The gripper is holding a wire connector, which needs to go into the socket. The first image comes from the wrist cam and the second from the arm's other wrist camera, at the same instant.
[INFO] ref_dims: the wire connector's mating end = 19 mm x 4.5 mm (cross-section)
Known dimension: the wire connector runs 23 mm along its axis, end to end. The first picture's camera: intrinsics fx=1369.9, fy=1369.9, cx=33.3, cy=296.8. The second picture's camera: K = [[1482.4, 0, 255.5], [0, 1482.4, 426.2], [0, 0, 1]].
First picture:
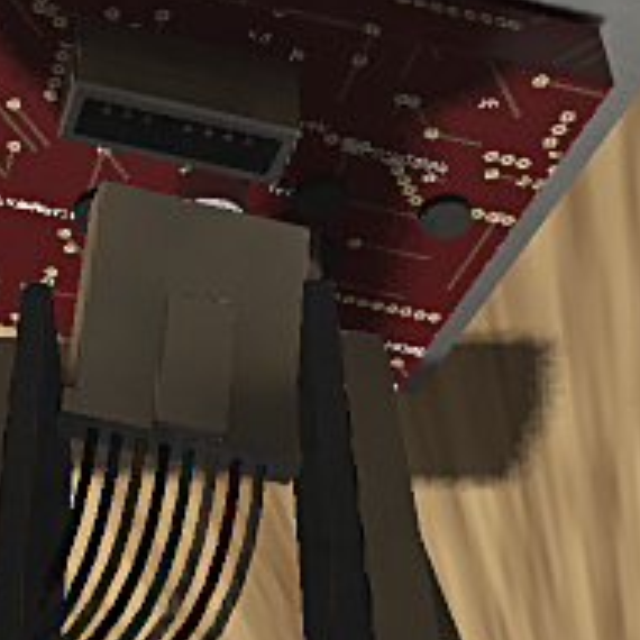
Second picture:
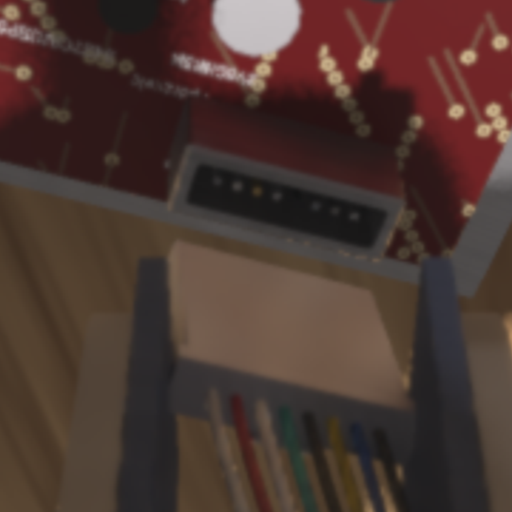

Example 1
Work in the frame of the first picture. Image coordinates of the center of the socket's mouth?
(177, 137)
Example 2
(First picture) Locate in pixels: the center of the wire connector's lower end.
(199, 215)
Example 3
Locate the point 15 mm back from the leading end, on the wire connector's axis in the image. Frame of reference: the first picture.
(185, 365)
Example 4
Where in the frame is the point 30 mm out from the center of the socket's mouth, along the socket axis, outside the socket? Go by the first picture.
(168, 392)
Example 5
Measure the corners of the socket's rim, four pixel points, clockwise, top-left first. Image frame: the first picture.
(84, 96), (284, 140), (267, 175), (72, 133)
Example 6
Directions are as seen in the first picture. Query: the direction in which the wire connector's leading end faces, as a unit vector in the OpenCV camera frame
[0.14, -0.86, 0.49]
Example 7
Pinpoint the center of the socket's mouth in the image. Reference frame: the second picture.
(287, 207)
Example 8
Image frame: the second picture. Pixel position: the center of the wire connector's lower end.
(267, 286)
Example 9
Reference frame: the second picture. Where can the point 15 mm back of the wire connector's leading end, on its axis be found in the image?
(285, 366)
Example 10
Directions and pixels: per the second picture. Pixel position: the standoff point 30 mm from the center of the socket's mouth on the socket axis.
(302, 412)
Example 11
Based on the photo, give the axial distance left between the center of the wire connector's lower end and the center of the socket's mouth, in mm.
11
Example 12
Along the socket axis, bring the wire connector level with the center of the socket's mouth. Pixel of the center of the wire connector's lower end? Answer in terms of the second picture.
(263, 217)
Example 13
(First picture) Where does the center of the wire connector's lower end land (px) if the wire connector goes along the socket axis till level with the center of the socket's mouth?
(201, 128)
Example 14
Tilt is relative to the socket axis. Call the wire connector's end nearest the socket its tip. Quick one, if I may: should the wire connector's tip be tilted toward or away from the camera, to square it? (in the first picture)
Away
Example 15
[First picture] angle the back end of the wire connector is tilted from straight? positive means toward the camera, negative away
-10.3°
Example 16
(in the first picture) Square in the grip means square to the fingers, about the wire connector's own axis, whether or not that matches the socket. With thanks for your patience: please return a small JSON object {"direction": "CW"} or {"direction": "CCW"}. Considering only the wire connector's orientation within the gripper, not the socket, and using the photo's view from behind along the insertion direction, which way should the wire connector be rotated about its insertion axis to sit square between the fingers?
{"direction": "CCW"}
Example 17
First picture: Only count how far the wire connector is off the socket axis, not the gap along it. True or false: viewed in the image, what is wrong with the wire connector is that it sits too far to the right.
True
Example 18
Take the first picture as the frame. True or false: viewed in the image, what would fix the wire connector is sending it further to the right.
False
